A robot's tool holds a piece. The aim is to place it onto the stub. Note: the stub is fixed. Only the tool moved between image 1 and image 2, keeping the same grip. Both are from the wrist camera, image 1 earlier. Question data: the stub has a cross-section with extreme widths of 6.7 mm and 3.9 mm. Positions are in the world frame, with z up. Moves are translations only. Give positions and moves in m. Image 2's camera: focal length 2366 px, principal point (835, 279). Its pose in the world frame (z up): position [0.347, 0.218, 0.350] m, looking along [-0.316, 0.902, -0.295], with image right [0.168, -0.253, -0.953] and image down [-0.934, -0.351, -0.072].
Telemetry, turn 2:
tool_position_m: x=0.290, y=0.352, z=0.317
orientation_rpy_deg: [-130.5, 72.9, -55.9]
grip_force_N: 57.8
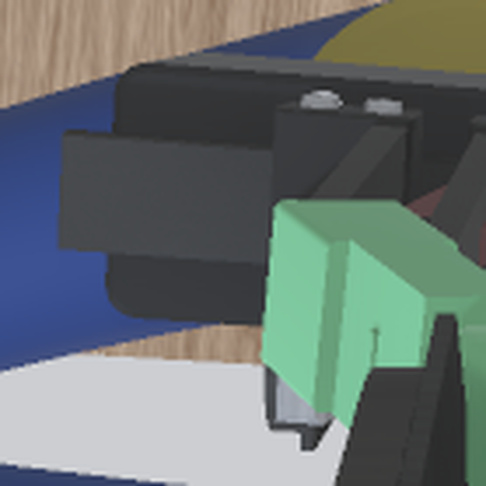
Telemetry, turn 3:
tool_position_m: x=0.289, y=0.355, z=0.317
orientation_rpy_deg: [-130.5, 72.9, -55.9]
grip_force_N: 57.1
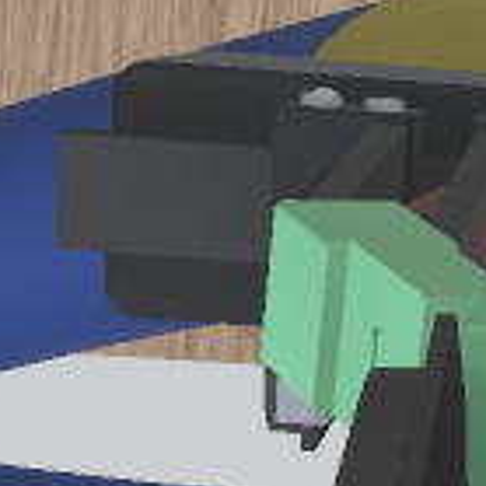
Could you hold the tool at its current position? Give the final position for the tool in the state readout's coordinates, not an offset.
x=0.289, y=0.355, z=0.317
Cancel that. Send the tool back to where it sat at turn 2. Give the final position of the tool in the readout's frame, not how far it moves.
x=0.290, y=0.352, z=0.317
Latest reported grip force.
57.1 N
